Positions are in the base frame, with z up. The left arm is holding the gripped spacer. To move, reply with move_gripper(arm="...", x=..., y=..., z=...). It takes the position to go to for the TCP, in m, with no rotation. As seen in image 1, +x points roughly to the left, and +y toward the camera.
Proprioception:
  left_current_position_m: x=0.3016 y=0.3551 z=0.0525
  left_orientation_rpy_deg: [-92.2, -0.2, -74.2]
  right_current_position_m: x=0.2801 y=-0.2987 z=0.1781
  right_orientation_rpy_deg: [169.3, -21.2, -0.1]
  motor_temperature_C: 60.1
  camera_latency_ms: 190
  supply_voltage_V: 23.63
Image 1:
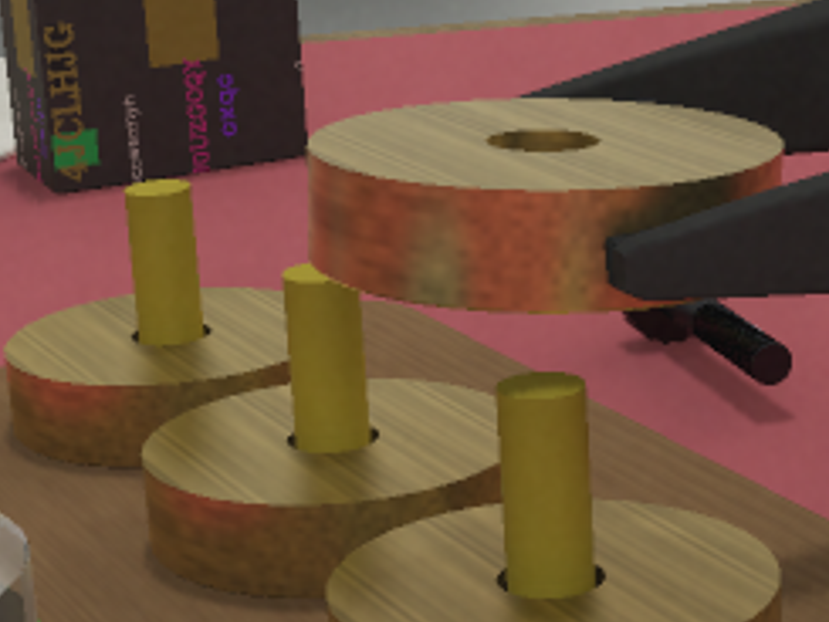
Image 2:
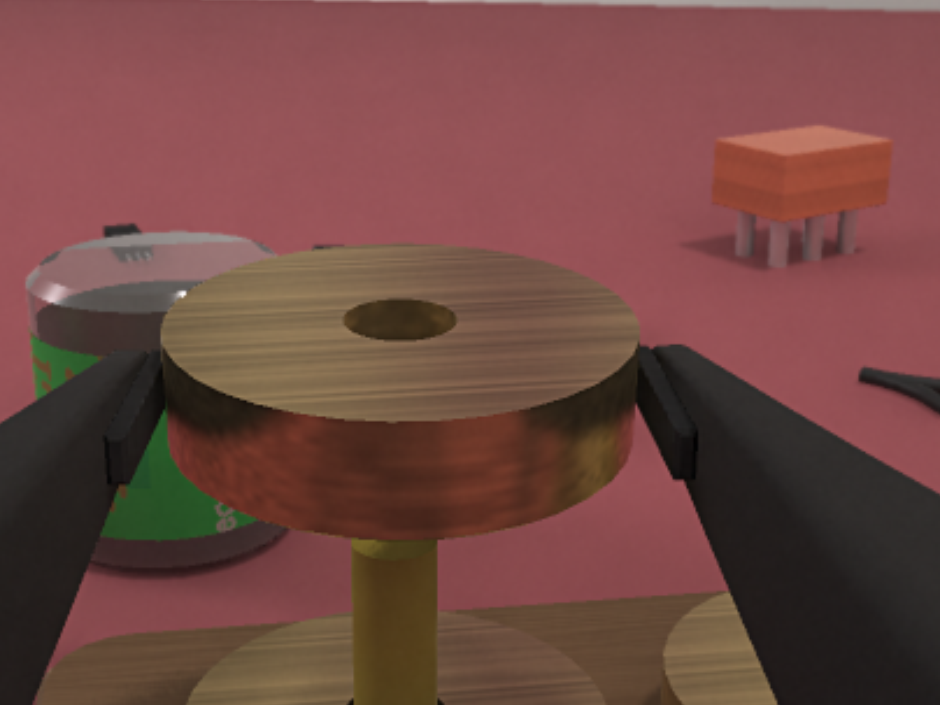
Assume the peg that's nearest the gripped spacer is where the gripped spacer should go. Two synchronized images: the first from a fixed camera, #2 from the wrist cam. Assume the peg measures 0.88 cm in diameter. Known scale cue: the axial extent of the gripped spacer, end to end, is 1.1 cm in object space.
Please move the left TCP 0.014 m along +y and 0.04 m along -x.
move_gripper(arm="left", x=0.2616, y=0.3691, z=0.0525)
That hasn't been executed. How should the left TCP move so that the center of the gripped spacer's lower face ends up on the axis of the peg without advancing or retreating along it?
move_gripper(arm="left", x=0.3024, y=0.3560, z=0.0525)
